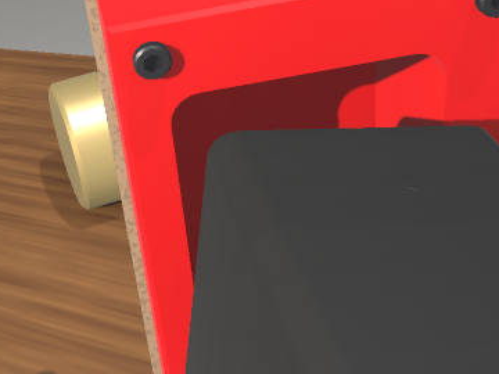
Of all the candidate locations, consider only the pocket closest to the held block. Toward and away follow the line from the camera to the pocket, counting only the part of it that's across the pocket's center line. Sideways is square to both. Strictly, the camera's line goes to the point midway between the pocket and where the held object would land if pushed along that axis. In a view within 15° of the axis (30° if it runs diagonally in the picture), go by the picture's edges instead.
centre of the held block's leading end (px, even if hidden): (319, 287)
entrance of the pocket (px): (313, 233)
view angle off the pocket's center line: 45°
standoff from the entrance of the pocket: 9.3 mm
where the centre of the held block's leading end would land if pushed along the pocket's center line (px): (298, 243)

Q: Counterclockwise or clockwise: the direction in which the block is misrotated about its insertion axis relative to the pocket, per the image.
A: clockwise

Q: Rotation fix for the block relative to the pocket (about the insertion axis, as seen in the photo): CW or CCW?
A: CCW

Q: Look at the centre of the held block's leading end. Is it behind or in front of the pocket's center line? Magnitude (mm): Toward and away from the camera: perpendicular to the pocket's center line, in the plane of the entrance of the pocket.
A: behind, 0.8 mm

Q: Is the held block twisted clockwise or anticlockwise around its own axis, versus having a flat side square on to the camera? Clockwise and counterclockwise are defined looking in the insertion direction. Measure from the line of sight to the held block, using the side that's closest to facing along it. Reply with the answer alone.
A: clockwise

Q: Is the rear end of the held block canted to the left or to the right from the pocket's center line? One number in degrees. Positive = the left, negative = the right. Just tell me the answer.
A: 0
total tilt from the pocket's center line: 0°
